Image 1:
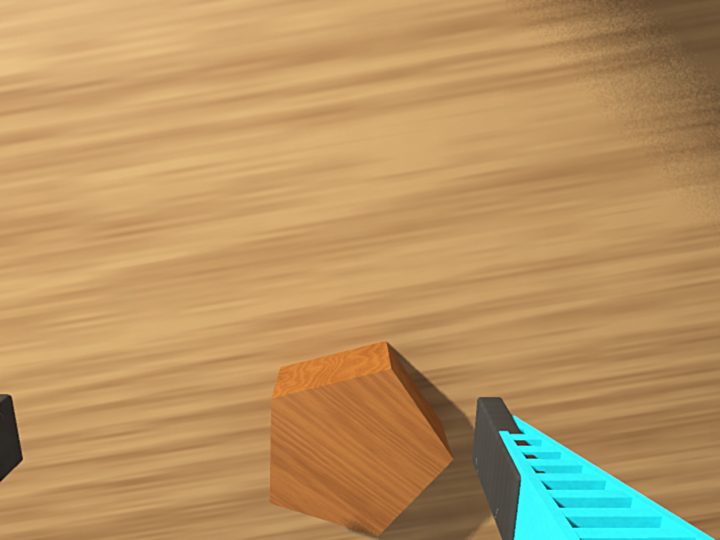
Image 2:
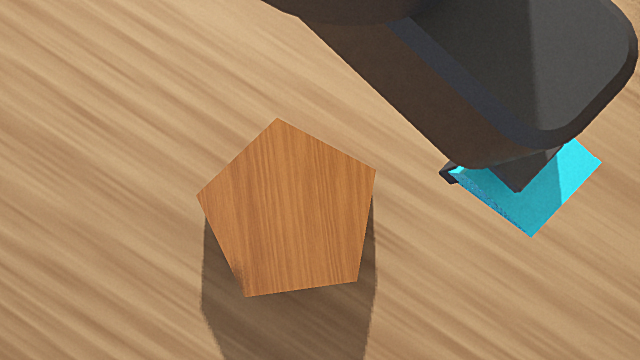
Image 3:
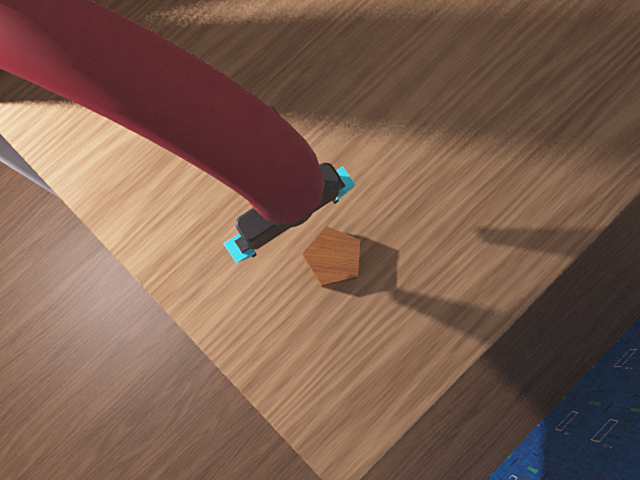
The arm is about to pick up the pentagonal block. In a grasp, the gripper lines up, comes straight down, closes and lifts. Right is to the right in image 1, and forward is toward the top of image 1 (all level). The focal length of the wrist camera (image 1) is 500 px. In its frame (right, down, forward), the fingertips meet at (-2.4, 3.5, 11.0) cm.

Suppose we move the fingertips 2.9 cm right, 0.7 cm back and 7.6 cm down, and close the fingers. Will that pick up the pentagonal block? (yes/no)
no

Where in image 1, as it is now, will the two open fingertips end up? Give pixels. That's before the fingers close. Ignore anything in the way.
(231, 327) and (500, 329)

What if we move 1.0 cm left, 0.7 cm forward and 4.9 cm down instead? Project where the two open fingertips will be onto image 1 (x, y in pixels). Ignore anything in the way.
(83, 319) and (405, 322)
